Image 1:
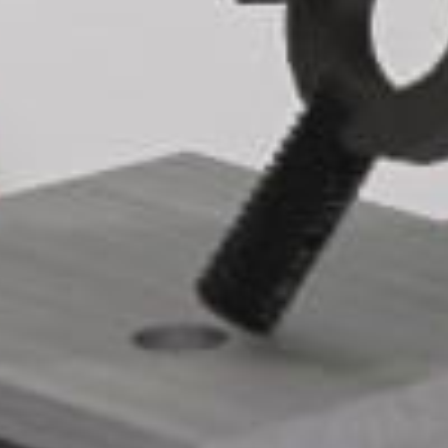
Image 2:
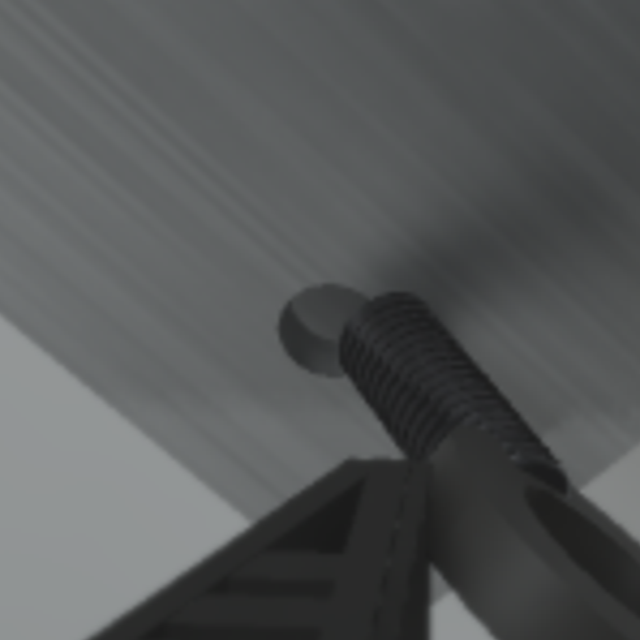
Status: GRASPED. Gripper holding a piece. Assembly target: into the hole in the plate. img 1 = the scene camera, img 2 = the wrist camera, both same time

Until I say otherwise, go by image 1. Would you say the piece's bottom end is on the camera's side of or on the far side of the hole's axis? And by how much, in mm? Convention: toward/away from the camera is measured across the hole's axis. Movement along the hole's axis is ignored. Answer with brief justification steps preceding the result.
Image 1: tip at (232,310), hole at (180,338)
Image 2: tip at (383,335), hole at (331,331)
Let g be the gap along the axis, d the offset away from image 1's camera, and s the offset to the right in image 1
s ≈ 4.4 mm
In image 1 it looks 2.1 mm out along the axis: 0.96 g + 0.29 d = 2.1
In image 2 it looks -0.7 mm out along the axis: 0.56 g - 0.77 d - 0.31 s = -0.7
Solving: g = 2.0 mm, d = 0.6 mm
Answer: Far side, 0.6 mm
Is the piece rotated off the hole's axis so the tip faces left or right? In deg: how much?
Left, 31°
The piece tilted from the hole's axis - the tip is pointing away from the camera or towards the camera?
Away
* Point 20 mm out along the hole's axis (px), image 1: (172,105)
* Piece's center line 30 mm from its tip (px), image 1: (413,13)
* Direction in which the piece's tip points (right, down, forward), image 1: [-0.52, 0.82, 0.24]
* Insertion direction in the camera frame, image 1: [0.00, 0.96, 0.26]
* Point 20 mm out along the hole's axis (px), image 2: (280,501)
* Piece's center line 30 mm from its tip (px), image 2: (581,591)
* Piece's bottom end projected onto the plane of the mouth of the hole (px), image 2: (387,320)
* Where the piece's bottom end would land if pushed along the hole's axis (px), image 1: (233,334)
